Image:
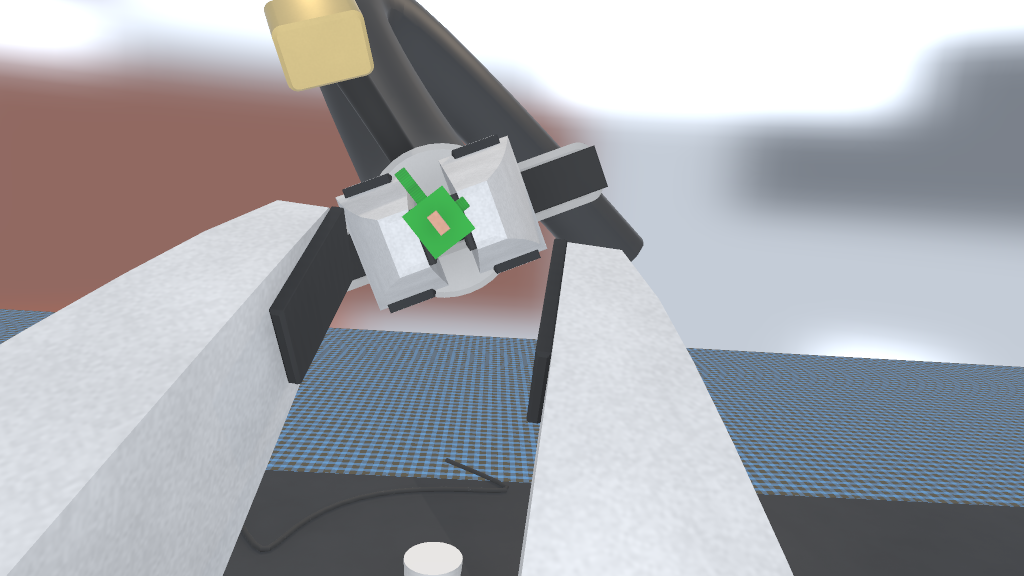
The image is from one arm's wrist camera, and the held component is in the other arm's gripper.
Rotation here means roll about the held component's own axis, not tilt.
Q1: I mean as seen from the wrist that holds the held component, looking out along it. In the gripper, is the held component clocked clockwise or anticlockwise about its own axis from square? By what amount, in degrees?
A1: clockwise, 18°
